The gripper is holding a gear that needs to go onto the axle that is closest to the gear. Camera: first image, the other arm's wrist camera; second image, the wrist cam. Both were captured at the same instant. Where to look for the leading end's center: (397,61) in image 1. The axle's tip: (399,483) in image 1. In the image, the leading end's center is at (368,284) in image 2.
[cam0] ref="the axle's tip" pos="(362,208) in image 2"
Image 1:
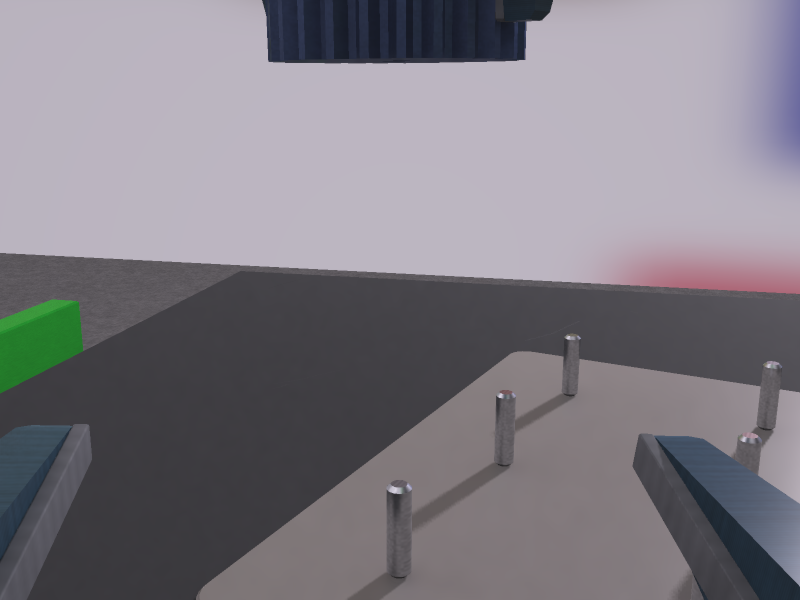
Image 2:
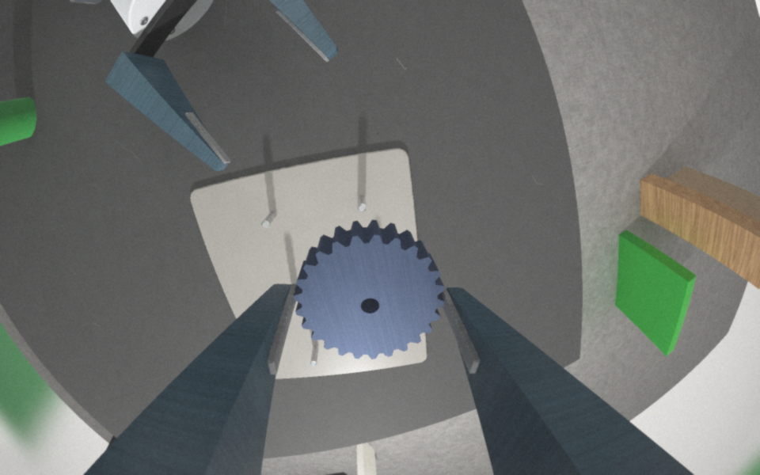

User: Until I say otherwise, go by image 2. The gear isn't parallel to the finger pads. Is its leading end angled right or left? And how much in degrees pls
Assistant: 0°

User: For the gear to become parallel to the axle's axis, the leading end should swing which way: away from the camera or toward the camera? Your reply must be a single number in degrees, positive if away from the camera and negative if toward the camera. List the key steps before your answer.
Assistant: Leading end at (368,284)
10 mm back along its center line: (369,300)
If it were straight, that would be at (369,300)
The difference has a component of 0.4 px toward the camera
At about 2.41 px/mm, that's 0.4 / 2.41 = 0.2 mm
Its back end leans asin(0.2 / 10) = 1° that way, so its leading end points away from the camera
Answer: -1

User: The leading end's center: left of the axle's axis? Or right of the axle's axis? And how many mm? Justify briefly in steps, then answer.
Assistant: Leading end at (368,284), axle at (362,208)
Gap along the axis ≈ 90.2 mm
Pushed straight on, it lands at (363,208)
Its miss has a component of 1.1 px right
Scale that way ≈ 1.57 px/mm
Offset = 1.1 / 1.57 = 0.7 mm
Answer: 0.7 mm right
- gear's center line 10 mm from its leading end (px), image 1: (396,7)
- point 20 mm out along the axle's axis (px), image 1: (399,398)
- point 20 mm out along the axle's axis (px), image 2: (362,219)
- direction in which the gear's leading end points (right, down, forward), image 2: [-0.07, -0.38, 0.92]
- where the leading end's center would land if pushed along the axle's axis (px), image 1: (396,483)

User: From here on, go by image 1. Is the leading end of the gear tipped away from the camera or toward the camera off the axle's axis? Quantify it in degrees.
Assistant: 1° away

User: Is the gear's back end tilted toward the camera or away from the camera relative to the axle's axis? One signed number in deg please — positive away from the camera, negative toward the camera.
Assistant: -1
